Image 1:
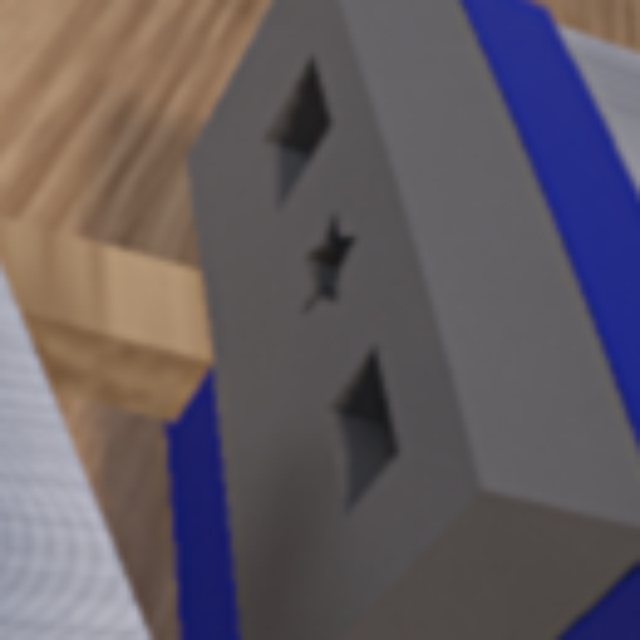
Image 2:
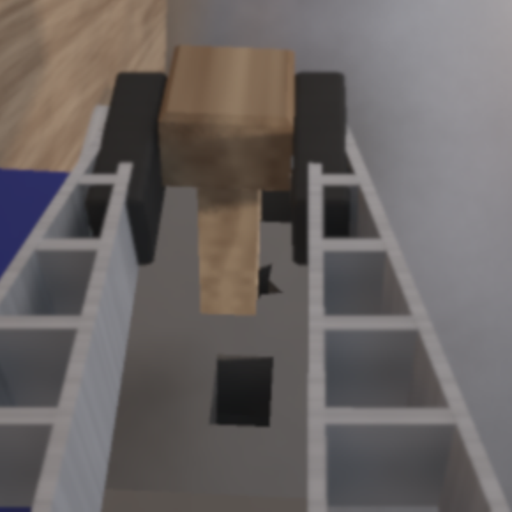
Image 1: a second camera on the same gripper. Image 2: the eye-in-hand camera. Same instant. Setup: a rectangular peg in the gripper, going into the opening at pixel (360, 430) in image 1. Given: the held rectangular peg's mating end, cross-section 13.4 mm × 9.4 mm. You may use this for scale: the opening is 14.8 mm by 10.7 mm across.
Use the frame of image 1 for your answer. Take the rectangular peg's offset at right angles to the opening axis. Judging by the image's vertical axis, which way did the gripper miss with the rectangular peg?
Up
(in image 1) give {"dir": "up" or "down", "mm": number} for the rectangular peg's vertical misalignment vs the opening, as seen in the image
{"dir": "up", "mm": 4}
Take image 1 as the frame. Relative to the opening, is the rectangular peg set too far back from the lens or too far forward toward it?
Too far back from the lens, 9 mm.
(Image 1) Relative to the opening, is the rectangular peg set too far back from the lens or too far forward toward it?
Too far back from the lens, 9 mm.
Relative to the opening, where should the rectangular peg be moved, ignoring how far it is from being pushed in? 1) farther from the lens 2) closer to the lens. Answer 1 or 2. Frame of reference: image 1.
2
